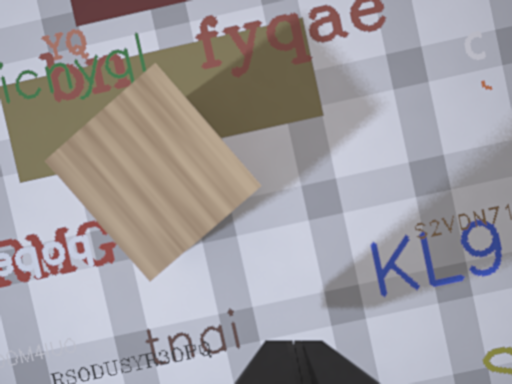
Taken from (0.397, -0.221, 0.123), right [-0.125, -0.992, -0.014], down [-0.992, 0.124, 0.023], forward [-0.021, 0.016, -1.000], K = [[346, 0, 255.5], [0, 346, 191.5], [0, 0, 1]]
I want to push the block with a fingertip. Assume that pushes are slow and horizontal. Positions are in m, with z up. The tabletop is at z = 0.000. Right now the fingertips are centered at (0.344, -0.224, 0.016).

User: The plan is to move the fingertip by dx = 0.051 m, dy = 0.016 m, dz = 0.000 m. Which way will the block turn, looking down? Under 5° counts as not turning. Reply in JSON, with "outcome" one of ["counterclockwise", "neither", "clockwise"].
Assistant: {"outcome": "counterclockwise"}

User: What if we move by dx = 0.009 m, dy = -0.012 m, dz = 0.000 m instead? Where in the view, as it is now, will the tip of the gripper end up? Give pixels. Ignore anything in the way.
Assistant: (328, 317)
